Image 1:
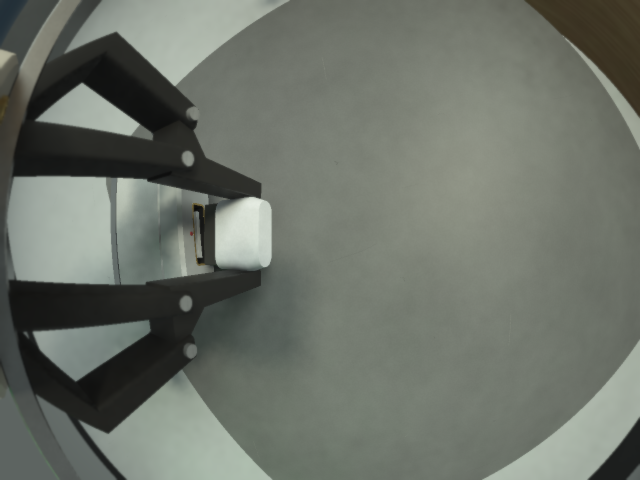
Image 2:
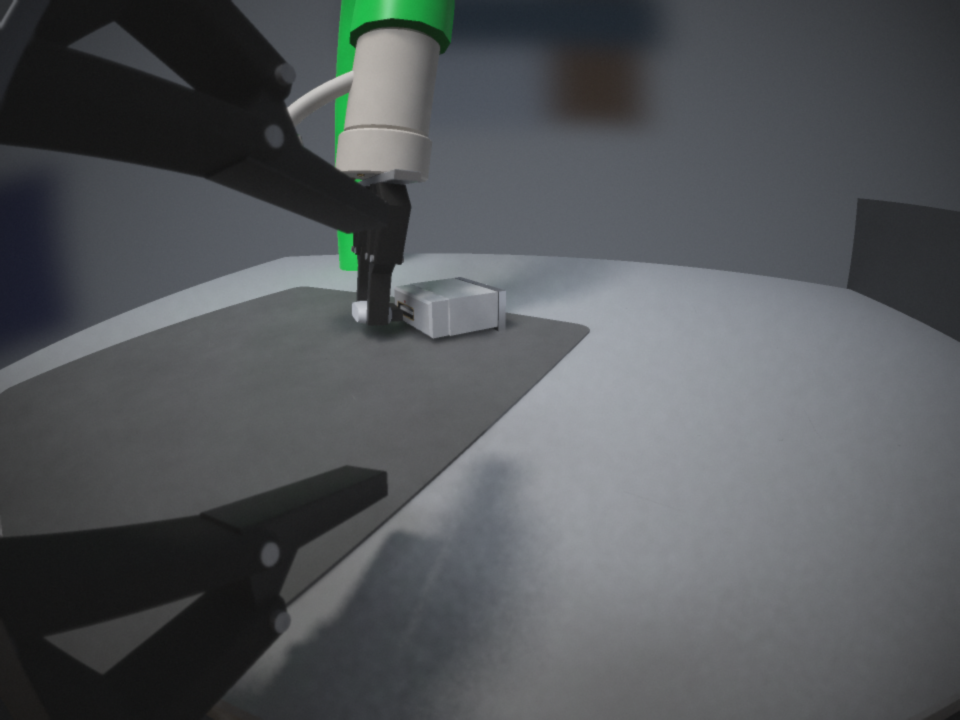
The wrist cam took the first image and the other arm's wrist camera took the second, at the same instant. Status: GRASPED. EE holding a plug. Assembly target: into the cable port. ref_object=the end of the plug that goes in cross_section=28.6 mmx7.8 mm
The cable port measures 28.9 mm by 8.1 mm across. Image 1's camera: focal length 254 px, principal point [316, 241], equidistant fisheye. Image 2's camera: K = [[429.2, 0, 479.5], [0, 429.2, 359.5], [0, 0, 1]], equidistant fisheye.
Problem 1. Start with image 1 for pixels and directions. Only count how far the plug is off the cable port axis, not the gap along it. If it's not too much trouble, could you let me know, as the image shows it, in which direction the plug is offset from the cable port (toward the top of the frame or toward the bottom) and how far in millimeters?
Toward the bottom of the frame, 1.1 mm
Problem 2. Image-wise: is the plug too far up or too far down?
Too far down
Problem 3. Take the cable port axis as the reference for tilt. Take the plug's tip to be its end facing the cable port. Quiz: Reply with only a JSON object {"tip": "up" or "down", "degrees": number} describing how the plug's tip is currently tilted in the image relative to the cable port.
{"tip": "up", "degrees": 6}
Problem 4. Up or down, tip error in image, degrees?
Up 6°
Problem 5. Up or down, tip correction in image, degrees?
Down 6°
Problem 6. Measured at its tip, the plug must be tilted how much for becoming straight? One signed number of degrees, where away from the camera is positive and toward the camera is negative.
-8°
